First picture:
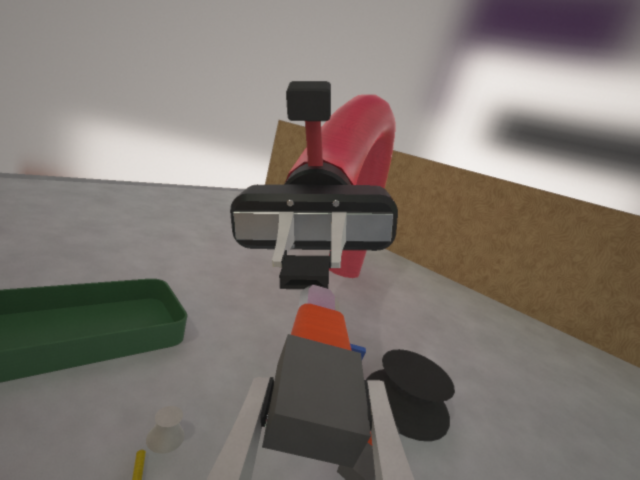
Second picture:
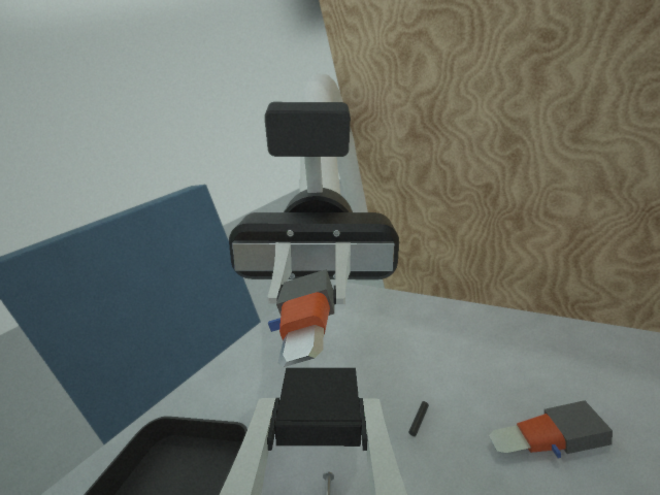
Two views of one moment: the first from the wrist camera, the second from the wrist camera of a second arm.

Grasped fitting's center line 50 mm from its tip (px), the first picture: (318, 364)
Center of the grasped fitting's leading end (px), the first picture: (321, 288)
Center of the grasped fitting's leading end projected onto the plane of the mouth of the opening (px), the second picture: (296, 374)
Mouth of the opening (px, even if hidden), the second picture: (320, 376)

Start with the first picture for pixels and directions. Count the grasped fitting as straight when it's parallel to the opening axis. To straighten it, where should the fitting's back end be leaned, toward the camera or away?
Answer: It should be leaned toward the camera.

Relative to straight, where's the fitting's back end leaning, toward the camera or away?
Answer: It's leaning away from the camera.
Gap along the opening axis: 8 mm
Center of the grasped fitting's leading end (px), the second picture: (298, 360)
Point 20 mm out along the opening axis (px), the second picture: (322, 345)
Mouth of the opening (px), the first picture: (304, 282)

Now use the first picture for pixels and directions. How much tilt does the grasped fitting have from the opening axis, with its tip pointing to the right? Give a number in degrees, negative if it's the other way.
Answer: -1.1

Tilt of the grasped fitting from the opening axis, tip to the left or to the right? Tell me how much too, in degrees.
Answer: Left, 1.1°
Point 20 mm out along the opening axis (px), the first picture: (300, 303)
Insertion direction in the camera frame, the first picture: [0.03, -0.35, 0.94]
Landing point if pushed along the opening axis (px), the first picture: (321, 281)

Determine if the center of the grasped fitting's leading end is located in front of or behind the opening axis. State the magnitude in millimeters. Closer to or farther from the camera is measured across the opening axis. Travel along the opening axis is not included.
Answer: In front, 2 mm

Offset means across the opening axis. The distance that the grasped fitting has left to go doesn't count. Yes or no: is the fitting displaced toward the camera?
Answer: Yes
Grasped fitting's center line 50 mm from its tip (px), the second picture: (305, 306)

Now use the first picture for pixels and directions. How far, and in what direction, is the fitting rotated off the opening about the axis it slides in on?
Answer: 17.7 degrees clockwise

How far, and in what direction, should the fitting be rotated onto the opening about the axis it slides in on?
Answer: 17.7 degrees counterclockwise

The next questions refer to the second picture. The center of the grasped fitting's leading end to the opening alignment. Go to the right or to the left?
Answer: Right

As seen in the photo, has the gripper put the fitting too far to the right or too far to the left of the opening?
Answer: It has put it too far to the left.

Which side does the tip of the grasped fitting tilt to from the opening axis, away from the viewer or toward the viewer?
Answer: Toward

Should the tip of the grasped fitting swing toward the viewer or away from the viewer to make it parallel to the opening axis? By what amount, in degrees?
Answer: Away, 3.5°
